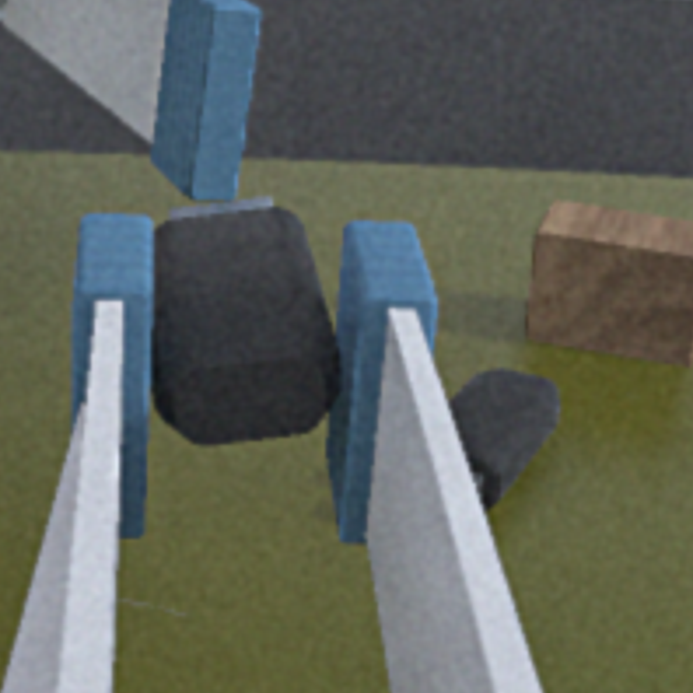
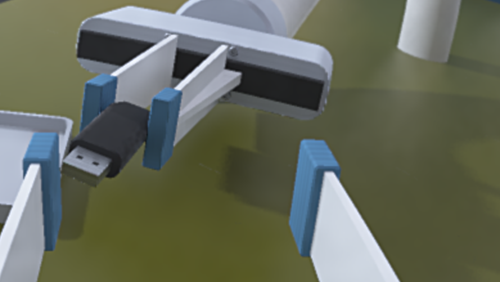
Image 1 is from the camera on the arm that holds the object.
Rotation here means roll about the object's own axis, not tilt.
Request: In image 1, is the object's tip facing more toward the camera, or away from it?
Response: Away

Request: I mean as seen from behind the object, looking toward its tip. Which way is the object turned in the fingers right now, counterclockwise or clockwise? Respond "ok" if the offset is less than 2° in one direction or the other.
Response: Counterclockwise
